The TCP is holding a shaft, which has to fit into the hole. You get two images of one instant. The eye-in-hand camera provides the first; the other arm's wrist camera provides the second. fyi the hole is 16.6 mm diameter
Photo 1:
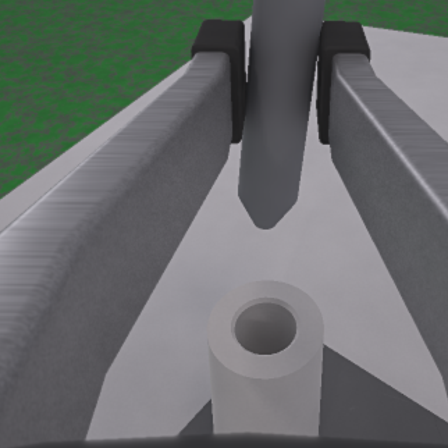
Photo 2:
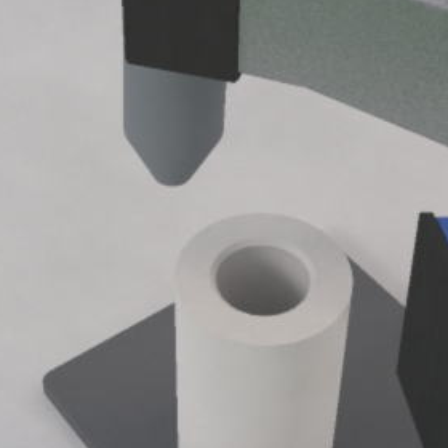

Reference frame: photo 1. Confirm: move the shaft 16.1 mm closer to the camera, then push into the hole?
No. Swing the shaft's upper end 5° left, pivoting on its bottom. Then make that move, and push it straight in.
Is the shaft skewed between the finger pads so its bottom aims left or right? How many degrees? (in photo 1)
Left, 5°
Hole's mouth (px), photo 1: (265, 324)
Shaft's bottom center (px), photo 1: (264, 221)
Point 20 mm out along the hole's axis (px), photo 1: (265, 267)
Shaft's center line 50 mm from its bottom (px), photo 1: (283, 56)
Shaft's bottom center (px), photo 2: (172, 174)
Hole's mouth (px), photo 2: (262, 276)
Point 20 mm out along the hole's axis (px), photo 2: (266, 195)
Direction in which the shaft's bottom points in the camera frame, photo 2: [0.03, 0.75, 0.66]
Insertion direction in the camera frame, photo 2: [0.07, 0.69, 0.72]
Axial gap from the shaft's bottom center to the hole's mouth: 21.1 mm
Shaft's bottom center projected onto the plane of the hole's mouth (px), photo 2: (174, 259)
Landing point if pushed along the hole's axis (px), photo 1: (265, 278)
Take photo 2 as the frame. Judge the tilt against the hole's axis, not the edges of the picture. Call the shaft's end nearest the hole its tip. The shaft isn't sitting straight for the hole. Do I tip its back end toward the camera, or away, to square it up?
Toward
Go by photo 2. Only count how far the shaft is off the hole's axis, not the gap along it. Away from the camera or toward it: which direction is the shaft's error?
Away from the camera.
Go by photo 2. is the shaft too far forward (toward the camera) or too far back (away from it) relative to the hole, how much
too far back, 3.6 mm
